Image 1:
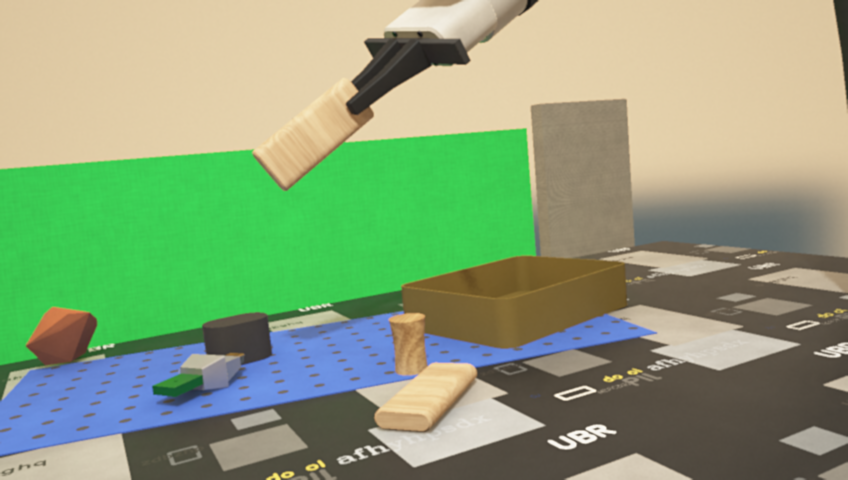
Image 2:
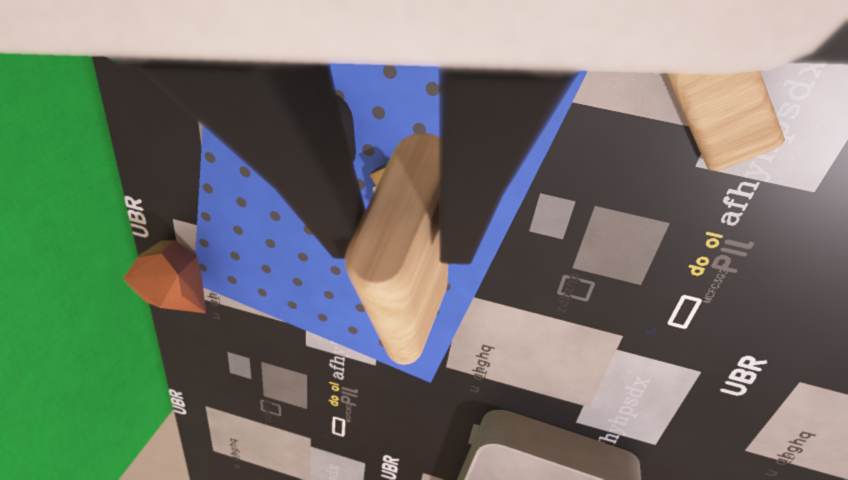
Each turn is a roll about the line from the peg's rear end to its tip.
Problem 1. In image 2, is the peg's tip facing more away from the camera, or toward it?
Away
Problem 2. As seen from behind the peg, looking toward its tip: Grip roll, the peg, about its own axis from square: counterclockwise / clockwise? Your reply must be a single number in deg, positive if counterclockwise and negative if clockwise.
-18
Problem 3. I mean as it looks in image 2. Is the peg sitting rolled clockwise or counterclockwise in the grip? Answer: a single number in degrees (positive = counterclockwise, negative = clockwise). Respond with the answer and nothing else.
-18
